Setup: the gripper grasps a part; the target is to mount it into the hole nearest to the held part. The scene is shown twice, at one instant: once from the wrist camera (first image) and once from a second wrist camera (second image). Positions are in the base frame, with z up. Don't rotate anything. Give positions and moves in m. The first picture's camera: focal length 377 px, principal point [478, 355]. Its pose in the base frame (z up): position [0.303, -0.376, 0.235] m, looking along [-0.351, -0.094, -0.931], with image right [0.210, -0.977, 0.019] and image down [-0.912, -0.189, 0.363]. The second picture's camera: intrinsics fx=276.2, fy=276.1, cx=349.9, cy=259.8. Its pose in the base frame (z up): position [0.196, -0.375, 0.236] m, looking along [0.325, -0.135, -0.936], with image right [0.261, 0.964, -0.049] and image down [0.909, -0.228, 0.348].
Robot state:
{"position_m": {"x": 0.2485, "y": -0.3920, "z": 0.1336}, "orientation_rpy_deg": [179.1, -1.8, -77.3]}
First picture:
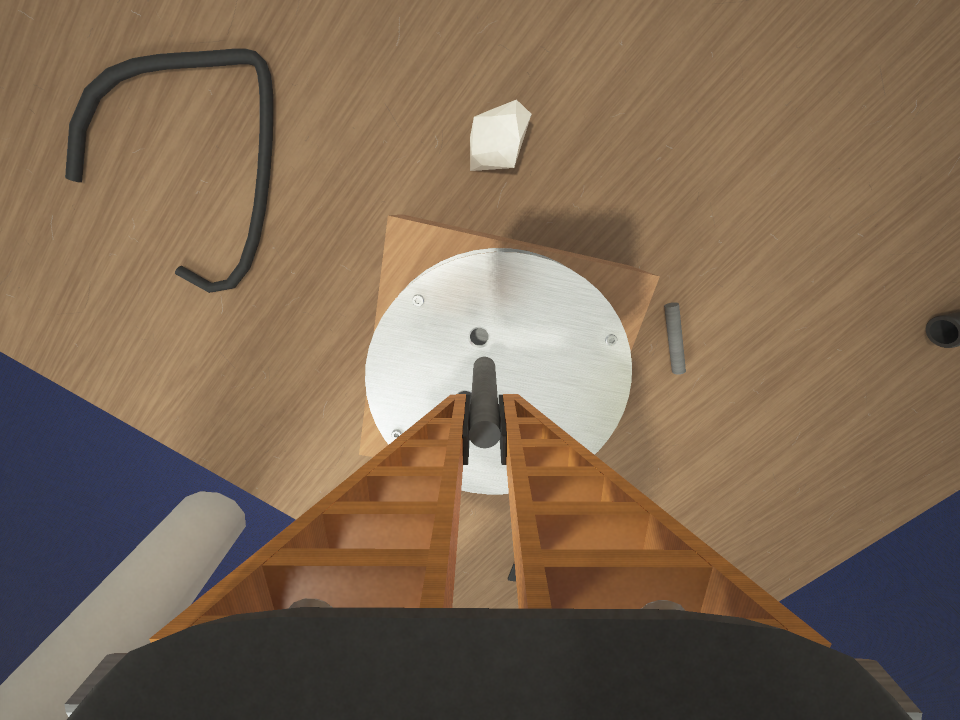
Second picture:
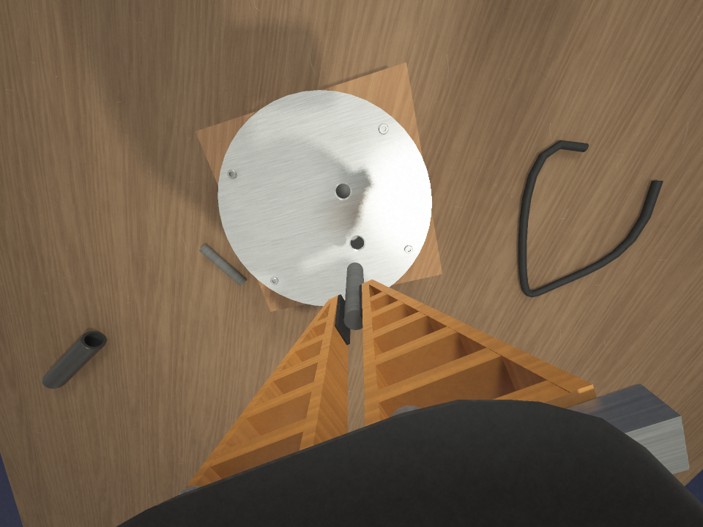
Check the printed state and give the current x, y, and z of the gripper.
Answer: {"x": 0.2485, "y": -0.3920, "z": 0.1336}
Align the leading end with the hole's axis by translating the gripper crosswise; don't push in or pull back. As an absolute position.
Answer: {"x": 0.2465, "y": -0.3914, "z": 0.1336}
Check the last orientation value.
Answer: [179.1, -1.8, -77.3]
